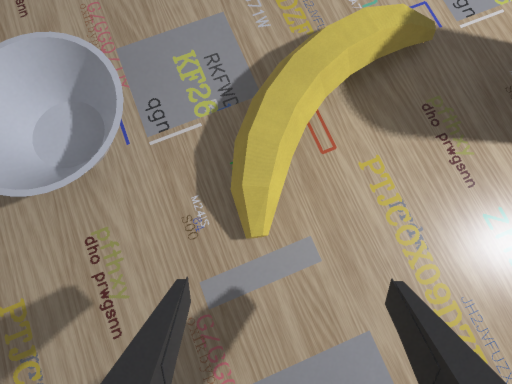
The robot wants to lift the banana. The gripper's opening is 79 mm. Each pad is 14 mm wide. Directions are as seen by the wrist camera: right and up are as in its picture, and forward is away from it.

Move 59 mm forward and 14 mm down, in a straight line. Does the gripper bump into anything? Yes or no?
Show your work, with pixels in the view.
Path of the gripper's tip: (288, 290) to (278, 282)
Height above the table: 55 mm to -6 mm
After 52 mm, a finger hits the table at (208, 291).
Answer: Yes
